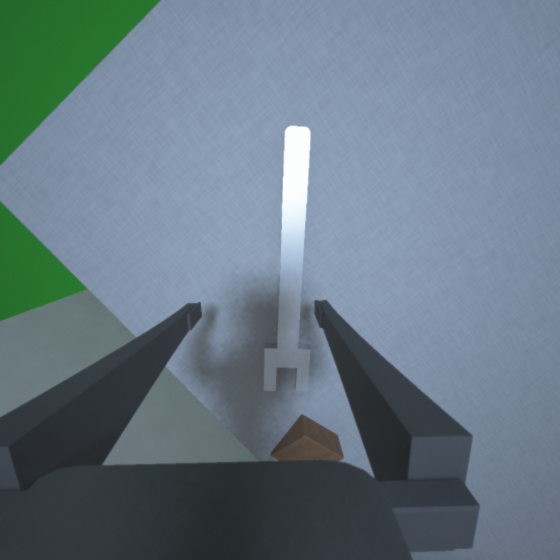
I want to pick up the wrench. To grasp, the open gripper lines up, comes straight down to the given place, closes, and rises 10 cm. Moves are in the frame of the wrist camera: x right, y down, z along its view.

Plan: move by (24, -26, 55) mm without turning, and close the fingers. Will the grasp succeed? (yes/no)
yes

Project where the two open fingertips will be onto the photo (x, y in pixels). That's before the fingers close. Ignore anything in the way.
(248, 272) and (333, 270)

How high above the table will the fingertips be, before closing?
5 mm
